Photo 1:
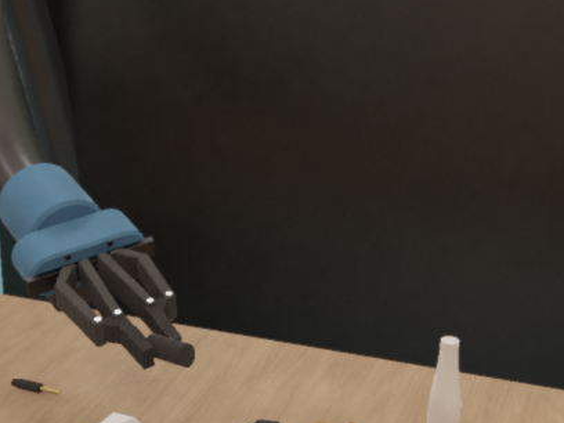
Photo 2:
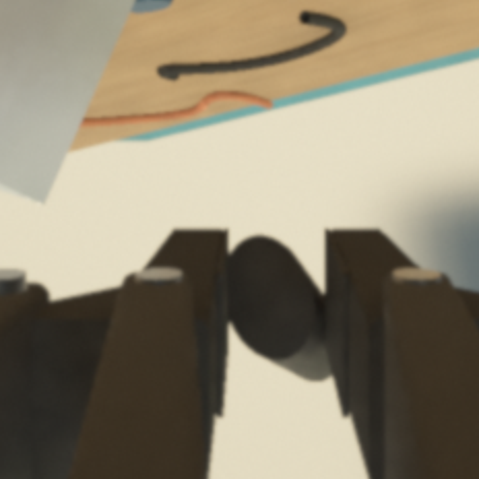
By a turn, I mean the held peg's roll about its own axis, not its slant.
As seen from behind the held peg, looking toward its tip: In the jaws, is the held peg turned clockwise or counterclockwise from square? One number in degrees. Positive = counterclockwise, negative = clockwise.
+18
